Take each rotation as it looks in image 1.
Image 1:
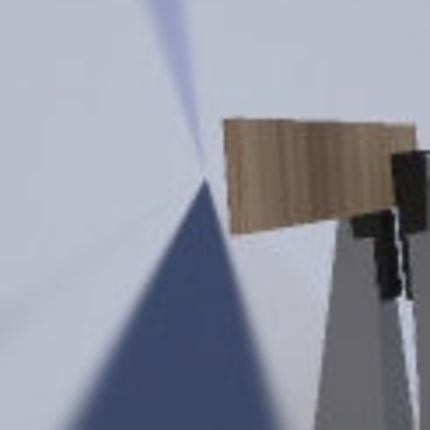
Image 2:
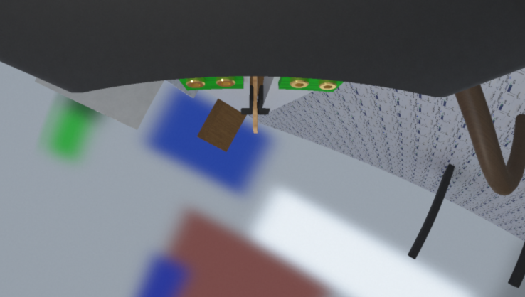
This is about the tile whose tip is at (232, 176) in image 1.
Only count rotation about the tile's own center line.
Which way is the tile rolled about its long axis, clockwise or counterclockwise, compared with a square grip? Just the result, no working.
Clockwise
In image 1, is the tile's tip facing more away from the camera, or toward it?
Toward
